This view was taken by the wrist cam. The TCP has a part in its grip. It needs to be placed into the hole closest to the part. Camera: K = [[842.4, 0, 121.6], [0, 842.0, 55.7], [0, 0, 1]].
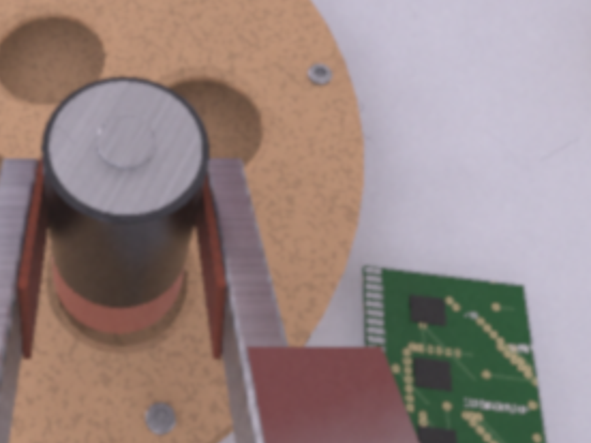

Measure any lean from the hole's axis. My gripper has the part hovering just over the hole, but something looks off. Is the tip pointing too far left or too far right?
Too far left.
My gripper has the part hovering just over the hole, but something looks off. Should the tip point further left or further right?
Further right.
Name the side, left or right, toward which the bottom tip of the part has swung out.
left
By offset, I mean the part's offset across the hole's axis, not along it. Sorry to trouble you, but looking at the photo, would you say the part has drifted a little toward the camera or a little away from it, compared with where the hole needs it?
toward
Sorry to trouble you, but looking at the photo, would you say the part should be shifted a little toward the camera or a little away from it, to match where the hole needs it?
away
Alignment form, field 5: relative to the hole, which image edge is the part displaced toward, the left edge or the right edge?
Left edge
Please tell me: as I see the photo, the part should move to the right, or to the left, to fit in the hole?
To the right
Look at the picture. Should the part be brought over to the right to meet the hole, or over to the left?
right
